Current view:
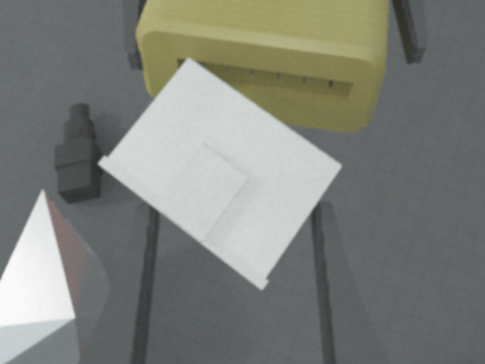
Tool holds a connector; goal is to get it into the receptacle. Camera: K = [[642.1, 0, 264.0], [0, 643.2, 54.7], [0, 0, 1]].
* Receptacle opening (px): (263, 82)
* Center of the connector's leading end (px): (263, 114)
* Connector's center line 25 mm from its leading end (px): (191, 212)
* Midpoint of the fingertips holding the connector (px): (235, 209)
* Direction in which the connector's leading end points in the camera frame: [0.59, -0.77, 0.27]
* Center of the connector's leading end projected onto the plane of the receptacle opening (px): (270, 76)

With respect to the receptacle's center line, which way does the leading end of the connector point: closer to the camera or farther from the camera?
Closer

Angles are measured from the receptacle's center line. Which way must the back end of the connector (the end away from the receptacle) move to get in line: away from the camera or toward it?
Toward it

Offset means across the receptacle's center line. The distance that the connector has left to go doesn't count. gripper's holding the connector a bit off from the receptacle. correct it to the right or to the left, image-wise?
to the left

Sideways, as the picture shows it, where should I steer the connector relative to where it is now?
Further left

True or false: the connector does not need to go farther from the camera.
False

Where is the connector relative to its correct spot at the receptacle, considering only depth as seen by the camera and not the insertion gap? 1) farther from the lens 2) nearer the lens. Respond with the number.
2

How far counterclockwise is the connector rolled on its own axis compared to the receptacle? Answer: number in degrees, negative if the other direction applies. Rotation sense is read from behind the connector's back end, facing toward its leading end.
-7

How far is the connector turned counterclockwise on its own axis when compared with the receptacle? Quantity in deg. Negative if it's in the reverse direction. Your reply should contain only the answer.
-7

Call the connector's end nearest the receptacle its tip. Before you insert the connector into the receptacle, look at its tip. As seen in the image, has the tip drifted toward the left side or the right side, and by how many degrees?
The right side, 25 degrees

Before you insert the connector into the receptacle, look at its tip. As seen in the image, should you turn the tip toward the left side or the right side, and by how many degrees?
The left side, 25 degrees

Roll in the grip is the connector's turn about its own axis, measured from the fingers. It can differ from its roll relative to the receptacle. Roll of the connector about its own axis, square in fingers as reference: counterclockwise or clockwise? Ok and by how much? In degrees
Counterclockwise, 3°
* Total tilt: 33°
